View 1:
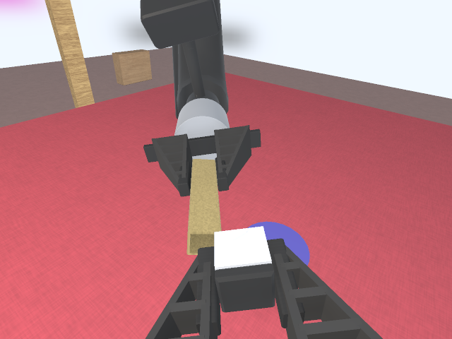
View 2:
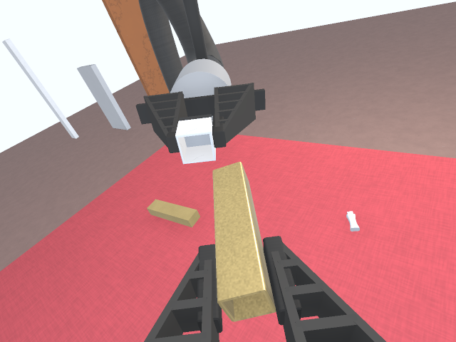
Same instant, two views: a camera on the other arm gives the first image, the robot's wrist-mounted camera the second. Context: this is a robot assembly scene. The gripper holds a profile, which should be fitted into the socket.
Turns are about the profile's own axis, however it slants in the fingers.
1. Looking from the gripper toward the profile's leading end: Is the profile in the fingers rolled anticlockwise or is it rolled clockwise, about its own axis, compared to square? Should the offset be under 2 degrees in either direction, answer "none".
Anticlockwise
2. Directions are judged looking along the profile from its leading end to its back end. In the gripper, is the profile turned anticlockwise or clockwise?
Clockwise
